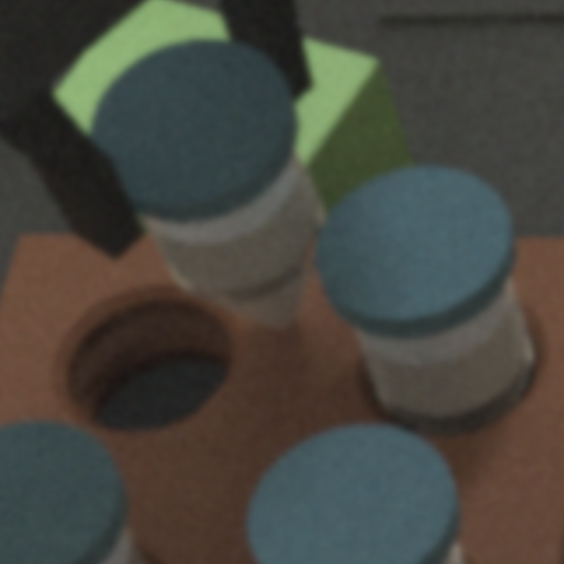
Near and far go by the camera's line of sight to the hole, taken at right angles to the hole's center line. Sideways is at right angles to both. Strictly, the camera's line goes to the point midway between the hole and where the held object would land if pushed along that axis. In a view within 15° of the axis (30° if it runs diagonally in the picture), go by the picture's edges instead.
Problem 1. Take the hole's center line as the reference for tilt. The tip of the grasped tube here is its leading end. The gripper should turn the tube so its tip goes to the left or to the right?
So the tip goes to the left.

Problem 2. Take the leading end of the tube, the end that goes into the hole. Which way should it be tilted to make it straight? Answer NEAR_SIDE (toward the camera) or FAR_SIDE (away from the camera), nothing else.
NEAR_SIDE

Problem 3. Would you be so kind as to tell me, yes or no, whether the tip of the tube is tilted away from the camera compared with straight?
Yes

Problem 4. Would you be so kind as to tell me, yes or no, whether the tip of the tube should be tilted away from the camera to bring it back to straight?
No

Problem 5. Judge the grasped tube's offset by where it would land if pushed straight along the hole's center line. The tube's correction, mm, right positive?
-23.8 mm
